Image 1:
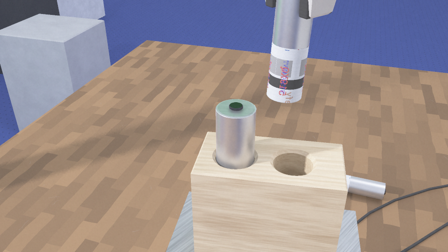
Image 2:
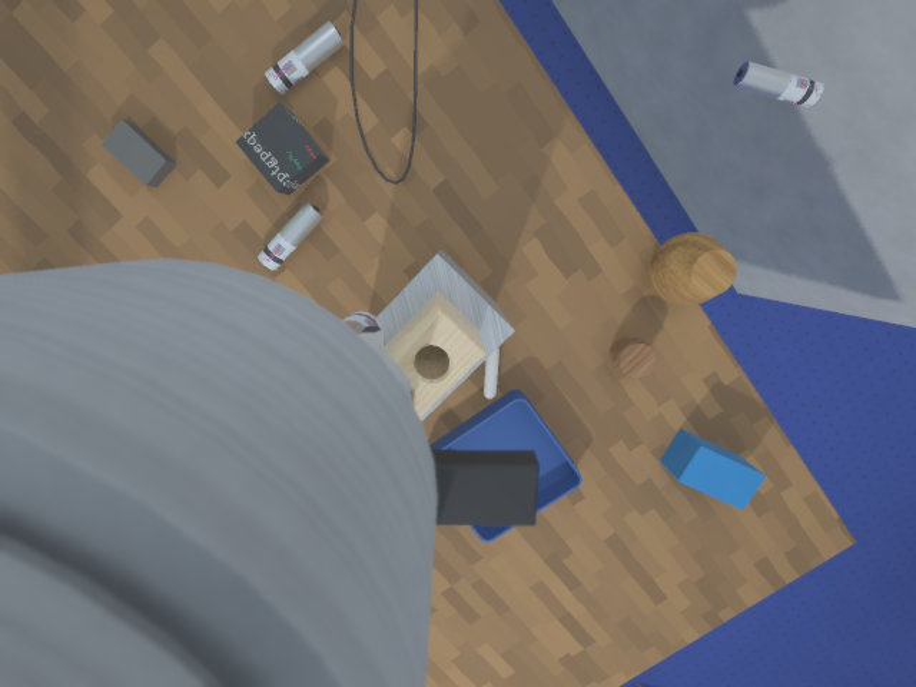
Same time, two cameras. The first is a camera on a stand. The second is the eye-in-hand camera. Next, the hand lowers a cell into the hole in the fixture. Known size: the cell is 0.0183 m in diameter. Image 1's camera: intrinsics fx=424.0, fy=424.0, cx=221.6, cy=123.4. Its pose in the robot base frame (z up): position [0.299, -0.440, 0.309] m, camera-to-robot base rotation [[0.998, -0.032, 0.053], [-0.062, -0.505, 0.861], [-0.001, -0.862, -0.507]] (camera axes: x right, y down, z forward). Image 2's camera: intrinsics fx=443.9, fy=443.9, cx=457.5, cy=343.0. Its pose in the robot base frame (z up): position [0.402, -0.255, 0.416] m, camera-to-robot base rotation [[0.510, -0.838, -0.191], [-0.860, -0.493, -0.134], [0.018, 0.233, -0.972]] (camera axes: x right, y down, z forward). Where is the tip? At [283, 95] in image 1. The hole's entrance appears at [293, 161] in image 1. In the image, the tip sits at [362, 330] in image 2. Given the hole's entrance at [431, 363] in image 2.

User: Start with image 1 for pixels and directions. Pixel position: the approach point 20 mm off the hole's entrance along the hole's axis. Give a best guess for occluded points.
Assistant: [297, 124]

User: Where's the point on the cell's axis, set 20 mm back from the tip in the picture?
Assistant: [288, 60]

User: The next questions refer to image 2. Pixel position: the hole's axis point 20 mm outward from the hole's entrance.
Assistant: [430, 374]

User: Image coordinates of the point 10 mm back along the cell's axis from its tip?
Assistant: [358, 334]

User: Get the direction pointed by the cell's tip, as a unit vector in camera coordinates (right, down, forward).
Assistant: [-0.03, -0.19, 0.98]

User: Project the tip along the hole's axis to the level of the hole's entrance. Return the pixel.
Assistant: [368, 324]

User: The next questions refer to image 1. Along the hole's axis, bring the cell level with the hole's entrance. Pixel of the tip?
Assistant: [281, 120]

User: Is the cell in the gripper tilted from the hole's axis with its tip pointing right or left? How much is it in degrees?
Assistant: left, 2 degrees

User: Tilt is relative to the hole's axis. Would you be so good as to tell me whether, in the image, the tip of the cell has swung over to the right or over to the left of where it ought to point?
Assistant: It has swung 2° over to the left.

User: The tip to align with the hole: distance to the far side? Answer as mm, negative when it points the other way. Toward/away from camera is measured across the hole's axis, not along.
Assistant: -37.5

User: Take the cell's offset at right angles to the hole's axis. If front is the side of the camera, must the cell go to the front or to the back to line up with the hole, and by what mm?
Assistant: To the front, 37.5 mm.
